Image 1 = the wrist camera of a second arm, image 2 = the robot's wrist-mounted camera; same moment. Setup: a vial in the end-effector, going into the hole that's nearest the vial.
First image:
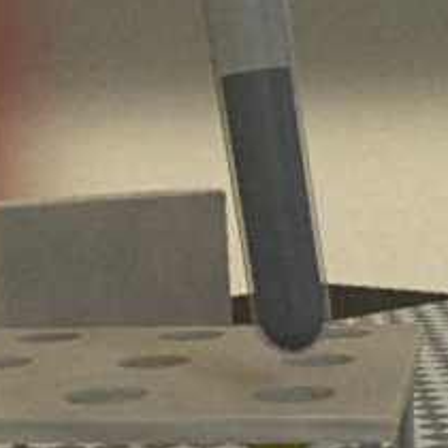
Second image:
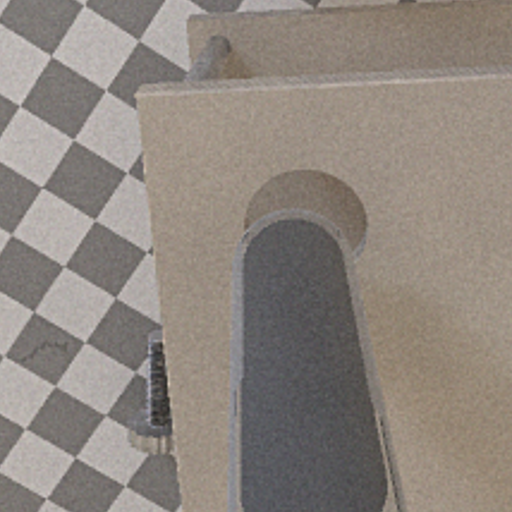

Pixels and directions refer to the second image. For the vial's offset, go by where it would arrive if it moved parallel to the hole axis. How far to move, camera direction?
1 mm away from the camera.

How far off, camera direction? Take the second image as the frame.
1 mm too close to the camera.

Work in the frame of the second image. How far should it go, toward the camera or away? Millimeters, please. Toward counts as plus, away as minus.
-1 mm

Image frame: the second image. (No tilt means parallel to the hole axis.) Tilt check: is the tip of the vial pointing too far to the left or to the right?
left

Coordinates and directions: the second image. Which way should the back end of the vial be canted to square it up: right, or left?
It should be canted left.

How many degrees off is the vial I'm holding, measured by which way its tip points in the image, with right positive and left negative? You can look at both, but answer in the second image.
-6.5°

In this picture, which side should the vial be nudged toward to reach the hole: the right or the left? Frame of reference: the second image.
It should be nudged toward the right.

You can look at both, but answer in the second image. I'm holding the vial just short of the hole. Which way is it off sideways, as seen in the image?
Left.
